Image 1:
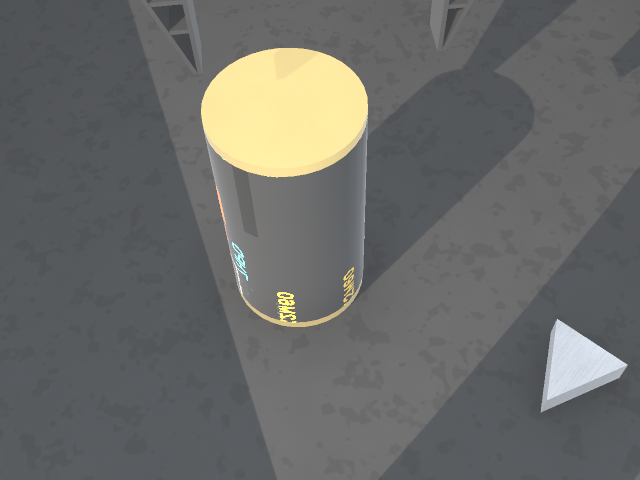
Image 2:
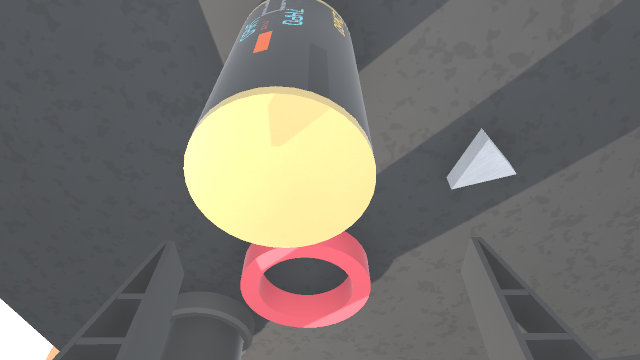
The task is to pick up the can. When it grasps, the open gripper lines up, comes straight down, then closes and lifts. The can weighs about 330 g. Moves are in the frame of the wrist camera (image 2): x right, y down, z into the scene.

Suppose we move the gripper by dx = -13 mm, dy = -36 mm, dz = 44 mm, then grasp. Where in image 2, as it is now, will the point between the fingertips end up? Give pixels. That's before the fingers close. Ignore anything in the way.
[288, 145]

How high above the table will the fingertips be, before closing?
96 mm

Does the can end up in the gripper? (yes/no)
yes
